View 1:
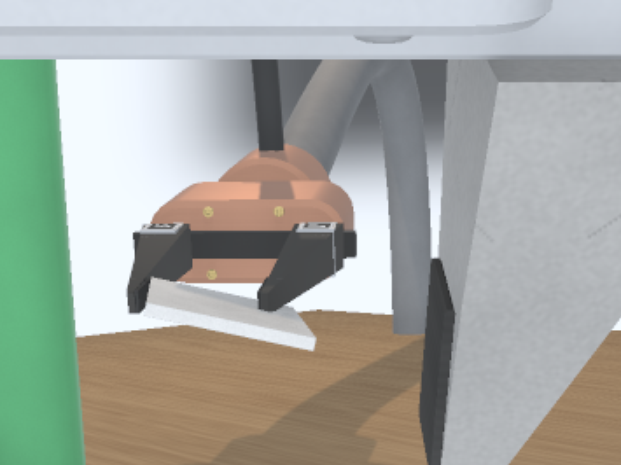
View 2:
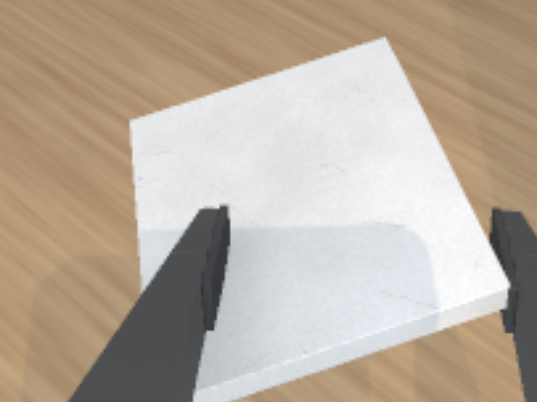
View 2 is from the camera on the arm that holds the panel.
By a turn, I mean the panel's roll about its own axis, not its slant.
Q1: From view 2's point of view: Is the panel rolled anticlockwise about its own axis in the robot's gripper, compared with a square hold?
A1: Yes

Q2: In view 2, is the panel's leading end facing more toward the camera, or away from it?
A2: Away

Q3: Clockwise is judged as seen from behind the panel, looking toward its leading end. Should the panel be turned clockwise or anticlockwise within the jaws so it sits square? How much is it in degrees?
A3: 14 degrees clockwise

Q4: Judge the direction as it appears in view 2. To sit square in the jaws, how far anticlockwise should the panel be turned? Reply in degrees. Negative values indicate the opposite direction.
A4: -14

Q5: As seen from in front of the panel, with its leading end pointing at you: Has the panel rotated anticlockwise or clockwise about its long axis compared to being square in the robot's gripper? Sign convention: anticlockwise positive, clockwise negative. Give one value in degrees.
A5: -14
